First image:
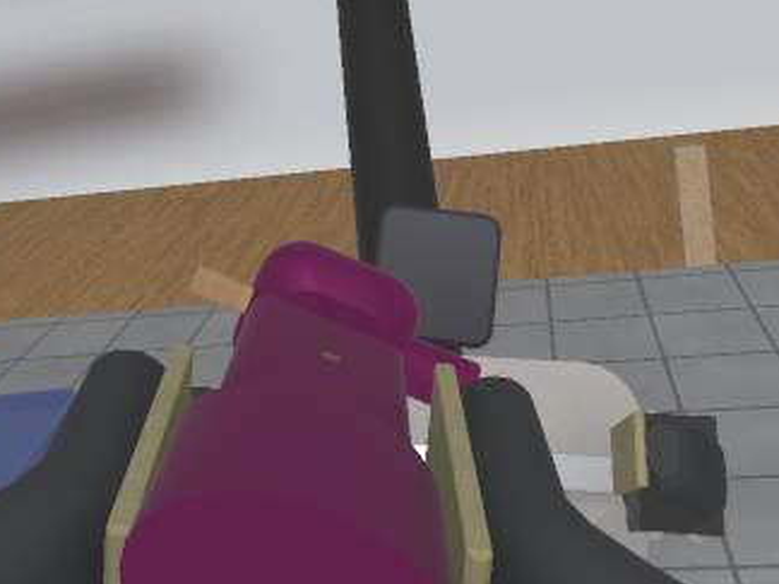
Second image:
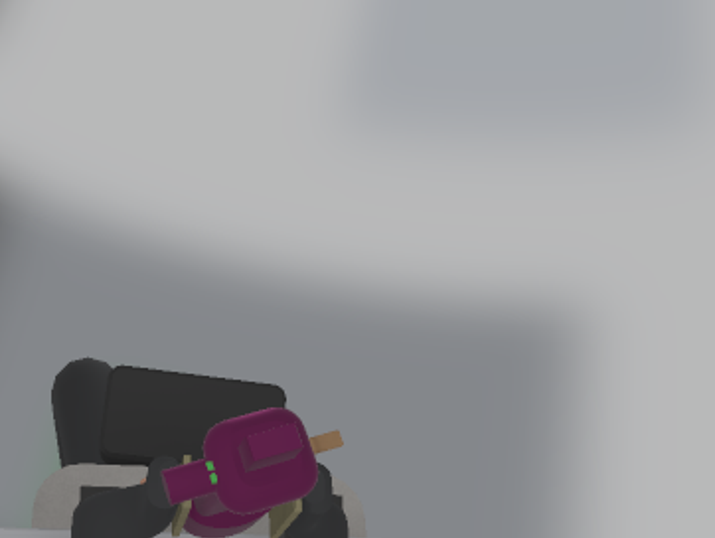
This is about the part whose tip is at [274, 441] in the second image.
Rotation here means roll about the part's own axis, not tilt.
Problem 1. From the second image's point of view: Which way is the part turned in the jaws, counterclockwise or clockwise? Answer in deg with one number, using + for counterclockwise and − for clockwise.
18
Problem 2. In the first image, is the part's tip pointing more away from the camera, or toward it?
away
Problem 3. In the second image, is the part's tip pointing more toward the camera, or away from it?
toward
